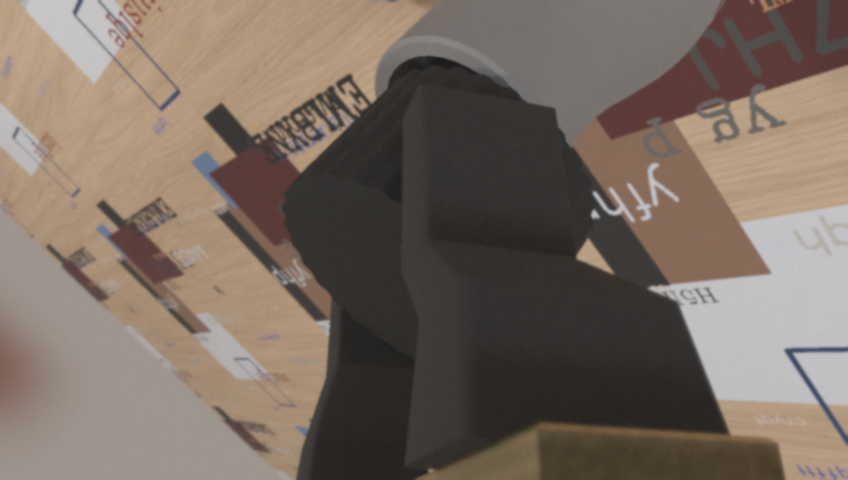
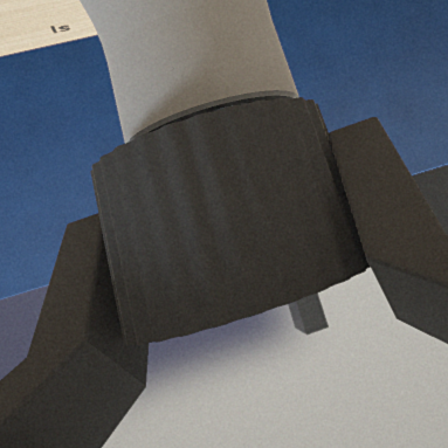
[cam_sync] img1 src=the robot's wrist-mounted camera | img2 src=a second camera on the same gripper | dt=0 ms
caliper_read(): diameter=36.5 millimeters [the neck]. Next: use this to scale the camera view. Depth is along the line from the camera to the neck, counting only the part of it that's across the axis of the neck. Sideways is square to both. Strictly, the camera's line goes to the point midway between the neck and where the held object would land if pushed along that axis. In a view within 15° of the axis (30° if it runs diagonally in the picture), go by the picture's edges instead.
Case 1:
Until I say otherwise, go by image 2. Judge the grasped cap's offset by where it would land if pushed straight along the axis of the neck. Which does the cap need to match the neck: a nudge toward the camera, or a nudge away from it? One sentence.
It needs a nudge away from the camera.
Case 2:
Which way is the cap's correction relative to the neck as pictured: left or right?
Right
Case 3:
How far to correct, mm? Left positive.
-2.1 mm
